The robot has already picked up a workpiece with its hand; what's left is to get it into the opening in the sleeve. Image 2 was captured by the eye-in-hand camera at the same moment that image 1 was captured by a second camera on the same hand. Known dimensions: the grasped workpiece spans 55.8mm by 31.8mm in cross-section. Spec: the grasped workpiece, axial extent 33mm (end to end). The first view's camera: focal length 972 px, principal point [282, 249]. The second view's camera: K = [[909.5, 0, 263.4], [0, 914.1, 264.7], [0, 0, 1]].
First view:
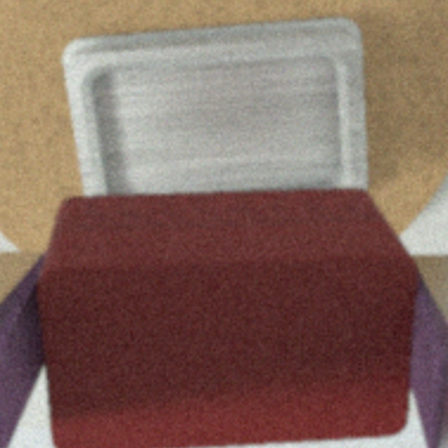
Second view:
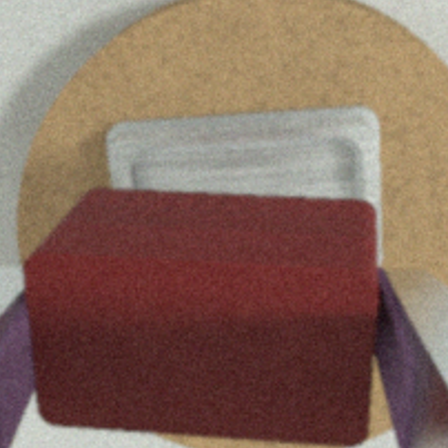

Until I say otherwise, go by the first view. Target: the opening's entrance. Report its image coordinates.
[219, 135]
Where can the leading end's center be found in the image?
[218, 273]
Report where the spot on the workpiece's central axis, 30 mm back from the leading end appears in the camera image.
[231, 348]
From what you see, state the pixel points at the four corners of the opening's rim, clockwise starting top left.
[87, 75], [337, 55], [344, 192], [107, 211]
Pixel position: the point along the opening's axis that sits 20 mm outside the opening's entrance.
[217, 160]
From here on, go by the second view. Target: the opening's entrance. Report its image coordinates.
[246, 214]
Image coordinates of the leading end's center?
[228, 270]
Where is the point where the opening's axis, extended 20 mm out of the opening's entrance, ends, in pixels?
[242, 242]
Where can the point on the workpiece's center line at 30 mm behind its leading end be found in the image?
[201, 344]
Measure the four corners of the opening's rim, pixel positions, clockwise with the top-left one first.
[127, 158], [355, 143], [359, 267], [143, 280]
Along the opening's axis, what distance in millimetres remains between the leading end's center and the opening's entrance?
59.8 mm
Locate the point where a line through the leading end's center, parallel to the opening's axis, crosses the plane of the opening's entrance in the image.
[241, 178]
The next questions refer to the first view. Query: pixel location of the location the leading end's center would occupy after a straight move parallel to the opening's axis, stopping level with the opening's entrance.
[224, 173]
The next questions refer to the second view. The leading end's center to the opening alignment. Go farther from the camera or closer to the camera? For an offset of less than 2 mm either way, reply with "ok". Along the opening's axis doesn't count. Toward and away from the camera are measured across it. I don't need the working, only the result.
Farther
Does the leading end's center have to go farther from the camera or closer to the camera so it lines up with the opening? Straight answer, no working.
Farther
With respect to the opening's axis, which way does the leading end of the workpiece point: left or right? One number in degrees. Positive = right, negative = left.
5
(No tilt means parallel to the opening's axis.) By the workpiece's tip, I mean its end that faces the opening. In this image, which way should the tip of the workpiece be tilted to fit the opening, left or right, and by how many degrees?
Left, 5 degrees
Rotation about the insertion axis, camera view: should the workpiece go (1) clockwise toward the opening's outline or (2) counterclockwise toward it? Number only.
2
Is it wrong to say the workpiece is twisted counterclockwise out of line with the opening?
Yes
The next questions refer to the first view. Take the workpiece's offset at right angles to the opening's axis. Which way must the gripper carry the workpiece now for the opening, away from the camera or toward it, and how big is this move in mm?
Toward the camera, 9.4 mm.
